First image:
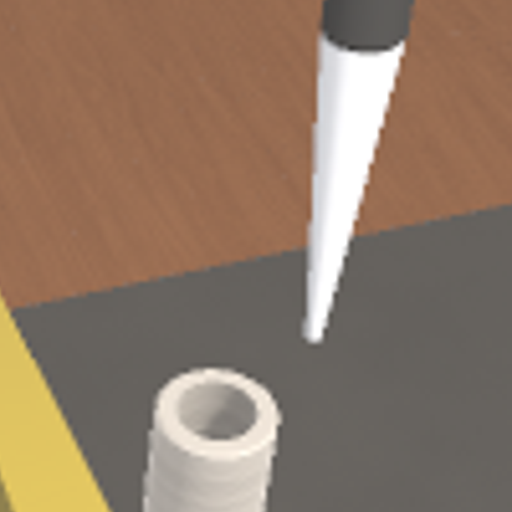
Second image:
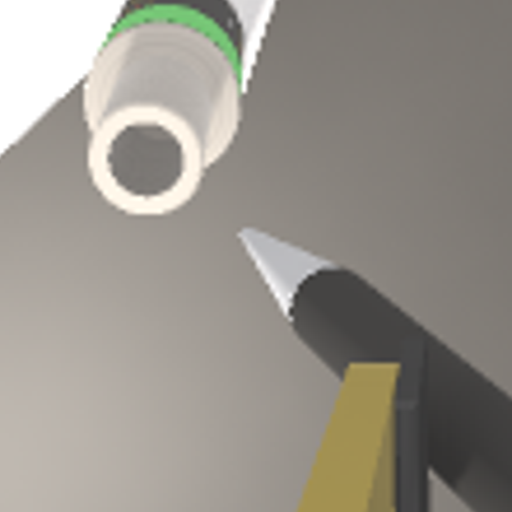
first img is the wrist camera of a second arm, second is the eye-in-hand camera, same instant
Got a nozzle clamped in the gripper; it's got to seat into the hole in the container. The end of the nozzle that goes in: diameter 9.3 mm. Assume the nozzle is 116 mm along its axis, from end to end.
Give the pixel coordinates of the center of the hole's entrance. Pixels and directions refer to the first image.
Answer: [216, 410]
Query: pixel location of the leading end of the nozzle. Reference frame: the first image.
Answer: [312, 337]
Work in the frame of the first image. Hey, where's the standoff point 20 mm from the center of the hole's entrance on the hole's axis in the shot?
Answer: [234, 292]
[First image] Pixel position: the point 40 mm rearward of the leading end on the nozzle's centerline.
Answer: [362, 39]
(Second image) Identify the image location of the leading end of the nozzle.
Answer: [247, 234]
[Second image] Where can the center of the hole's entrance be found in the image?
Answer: [146, 159]
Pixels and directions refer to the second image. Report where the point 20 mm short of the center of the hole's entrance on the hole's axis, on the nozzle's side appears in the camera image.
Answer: [136, 192]
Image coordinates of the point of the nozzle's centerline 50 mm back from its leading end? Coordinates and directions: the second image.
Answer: [353, 329]
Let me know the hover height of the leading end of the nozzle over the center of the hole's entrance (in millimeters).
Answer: 2.6 mm
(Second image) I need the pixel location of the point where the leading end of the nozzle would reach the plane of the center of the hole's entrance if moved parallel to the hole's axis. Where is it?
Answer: [247, 229]
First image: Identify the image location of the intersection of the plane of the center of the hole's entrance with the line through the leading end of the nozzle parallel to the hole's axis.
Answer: [309, 352]
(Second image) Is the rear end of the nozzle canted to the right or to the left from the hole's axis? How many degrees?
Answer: right, 13.7 deg
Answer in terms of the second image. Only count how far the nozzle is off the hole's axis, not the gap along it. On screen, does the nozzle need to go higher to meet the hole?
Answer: Yes
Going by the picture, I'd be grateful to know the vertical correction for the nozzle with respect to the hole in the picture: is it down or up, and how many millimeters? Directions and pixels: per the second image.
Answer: Up, 9.6 mm
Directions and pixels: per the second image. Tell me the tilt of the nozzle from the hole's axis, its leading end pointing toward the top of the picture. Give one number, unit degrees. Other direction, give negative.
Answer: -0.7
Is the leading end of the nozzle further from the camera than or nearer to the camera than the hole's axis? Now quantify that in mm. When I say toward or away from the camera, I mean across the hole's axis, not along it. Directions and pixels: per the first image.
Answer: further, 12.4 mm
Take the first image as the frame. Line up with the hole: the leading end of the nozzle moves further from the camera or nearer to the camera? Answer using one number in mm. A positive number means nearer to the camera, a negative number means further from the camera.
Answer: 12.4
